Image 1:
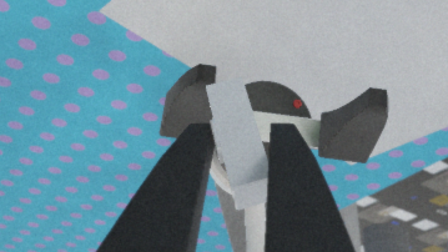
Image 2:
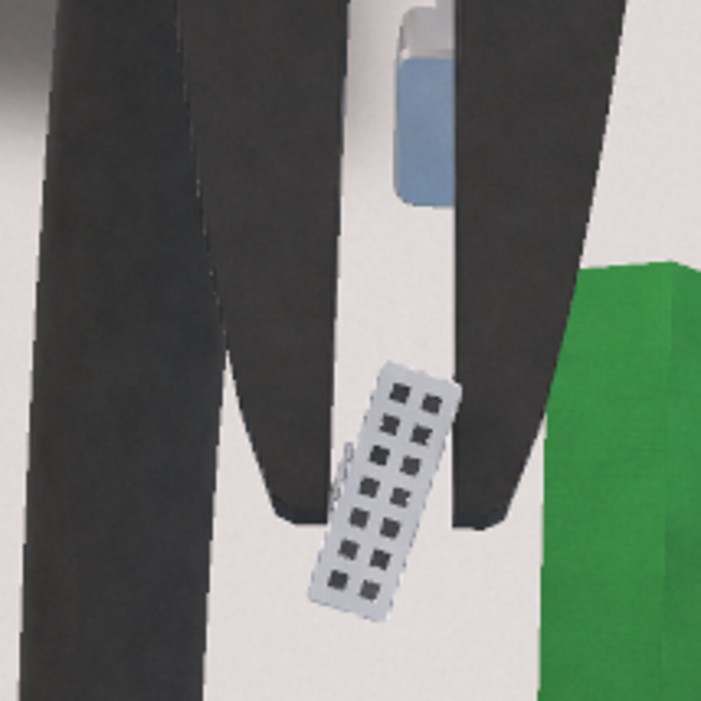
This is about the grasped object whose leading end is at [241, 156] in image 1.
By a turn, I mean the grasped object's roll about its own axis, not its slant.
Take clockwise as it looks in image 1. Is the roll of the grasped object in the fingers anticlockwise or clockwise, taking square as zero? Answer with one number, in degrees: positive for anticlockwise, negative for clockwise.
17
